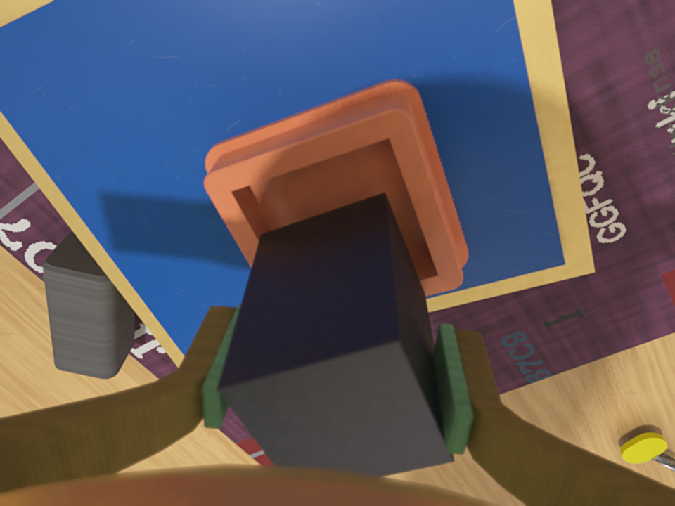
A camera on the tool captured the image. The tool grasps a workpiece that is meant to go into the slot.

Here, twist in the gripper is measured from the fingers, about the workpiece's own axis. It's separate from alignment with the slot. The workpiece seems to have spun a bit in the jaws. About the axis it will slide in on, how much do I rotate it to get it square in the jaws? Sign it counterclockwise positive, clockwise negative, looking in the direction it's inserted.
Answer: -26°
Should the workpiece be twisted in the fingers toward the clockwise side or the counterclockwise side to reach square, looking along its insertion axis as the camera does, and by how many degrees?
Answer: the clockwise side, 26 degrees
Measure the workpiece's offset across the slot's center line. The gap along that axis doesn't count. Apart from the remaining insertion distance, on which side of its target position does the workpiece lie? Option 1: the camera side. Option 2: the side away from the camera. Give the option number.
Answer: 2
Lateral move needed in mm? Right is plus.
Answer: -2 mm
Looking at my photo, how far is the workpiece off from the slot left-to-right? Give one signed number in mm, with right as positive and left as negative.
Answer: +2 mm
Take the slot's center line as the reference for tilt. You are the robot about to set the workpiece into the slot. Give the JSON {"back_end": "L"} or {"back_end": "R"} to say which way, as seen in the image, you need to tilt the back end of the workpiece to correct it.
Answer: {"back_end": "L"}
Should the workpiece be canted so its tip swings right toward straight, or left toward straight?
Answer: Right
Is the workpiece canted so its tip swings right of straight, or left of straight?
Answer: Left
